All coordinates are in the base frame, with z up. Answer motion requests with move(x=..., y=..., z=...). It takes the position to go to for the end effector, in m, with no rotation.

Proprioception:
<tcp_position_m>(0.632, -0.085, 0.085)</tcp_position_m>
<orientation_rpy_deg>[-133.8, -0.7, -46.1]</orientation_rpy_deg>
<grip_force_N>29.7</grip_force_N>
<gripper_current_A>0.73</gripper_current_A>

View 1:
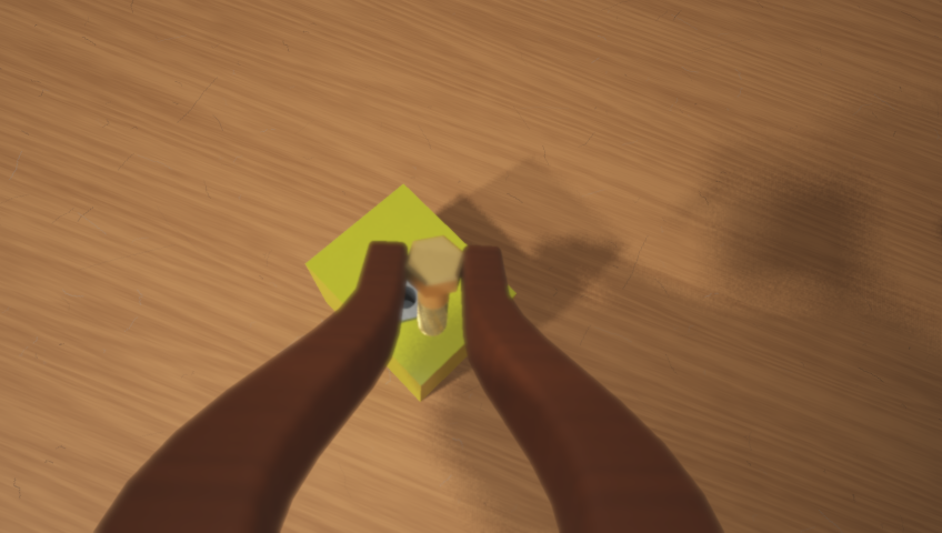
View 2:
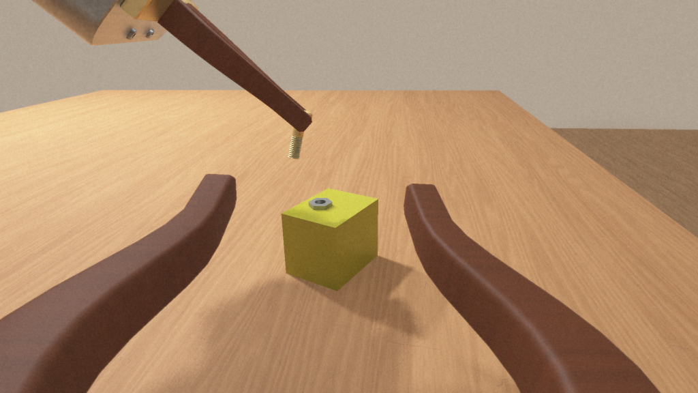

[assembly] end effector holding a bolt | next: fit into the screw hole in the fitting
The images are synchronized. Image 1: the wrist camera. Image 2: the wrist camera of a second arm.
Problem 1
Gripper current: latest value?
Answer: 0.73 A

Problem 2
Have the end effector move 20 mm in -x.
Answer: move(x=0.612, y=-0.085, z=0.085)
